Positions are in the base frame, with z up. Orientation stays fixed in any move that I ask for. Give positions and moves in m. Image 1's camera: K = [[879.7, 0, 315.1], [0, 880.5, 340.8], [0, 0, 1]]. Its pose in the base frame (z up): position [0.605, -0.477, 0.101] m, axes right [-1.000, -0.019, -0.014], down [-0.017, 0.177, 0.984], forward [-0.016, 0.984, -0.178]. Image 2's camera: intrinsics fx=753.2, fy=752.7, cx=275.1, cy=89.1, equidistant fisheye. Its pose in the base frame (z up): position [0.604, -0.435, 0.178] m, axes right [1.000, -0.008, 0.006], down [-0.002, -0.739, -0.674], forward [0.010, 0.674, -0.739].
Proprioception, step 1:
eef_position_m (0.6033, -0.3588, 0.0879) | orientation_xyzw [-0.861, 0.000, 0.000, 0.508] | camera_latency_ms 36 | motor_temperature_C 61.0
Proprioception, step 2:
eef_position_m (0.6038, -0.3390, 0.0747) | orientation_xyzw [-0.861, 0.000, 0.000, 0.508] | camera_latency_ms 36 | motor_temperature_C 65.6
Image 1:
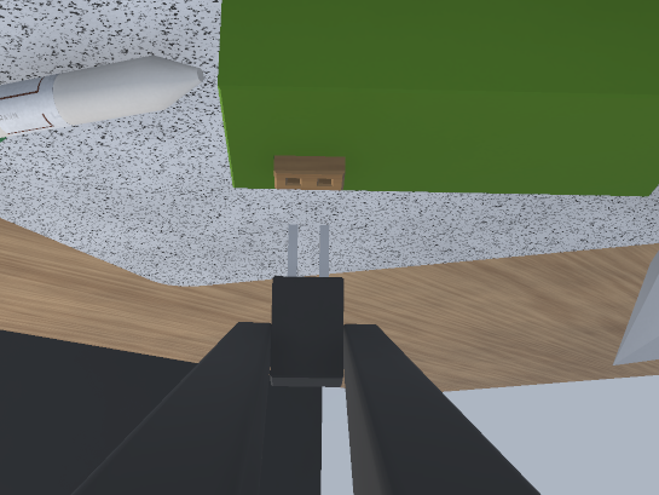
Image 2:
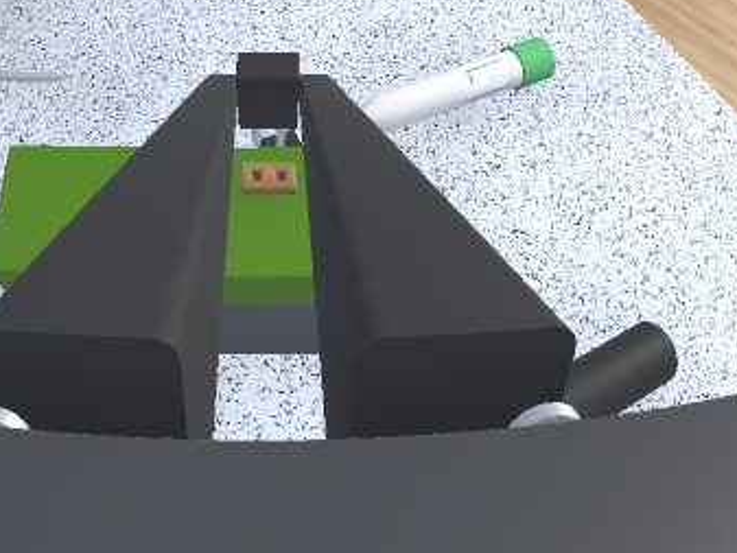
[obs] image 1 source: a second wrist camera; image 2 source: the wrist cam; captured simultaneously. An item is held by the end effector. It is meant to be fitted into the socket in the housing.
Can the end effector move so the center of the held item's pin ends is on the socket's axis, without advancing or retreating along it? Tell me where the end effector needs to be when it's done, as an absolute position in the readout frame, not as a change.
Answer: (0.6039, -0.3433, 0.0742)
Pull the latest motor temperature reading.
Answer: 65.6 C
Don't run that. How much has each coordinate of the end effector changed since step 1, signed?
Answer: (0.0005, 0.0198, -0.0132)
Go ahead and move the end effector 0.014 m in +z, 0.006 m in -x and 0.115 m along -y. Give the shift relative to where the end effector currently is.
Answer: (-0.0060, -0.1150, 0.0140)
